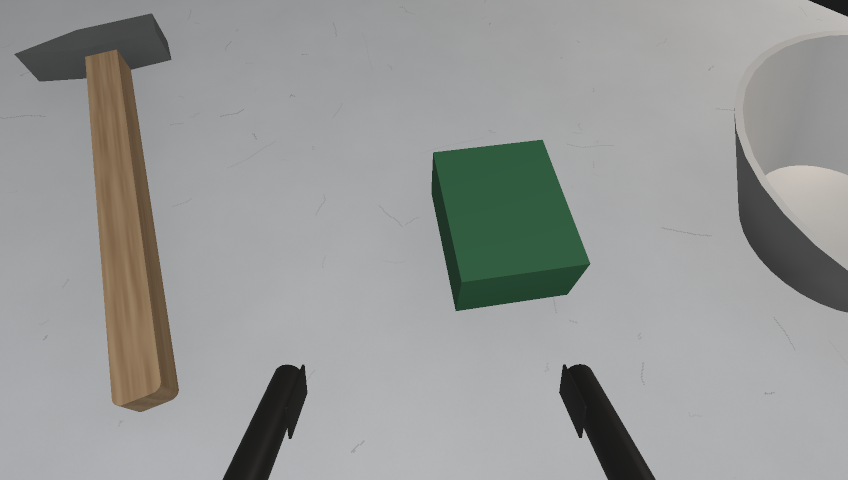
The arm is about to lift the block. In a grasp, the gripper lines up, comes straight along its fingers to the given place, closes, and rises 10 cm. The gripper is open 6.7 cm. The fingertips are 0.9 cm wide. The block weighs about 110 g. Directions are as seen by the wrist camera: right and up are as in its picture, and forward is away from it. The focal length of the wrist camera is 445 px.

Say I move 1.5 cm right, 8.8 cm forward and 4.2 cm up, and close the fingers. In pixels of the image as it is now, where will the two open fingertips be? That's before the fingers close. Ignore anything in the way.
(389, 227) and (534, 227)

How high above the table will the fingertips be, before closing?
2.0 cm

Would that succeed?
No.

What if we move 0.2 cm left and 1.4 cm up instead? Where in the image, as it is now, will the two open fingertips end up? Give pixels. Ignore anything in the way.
(298, 323) and (553, 323)

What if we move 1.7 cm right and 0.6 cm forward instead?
(372, 372) and (615, 372)
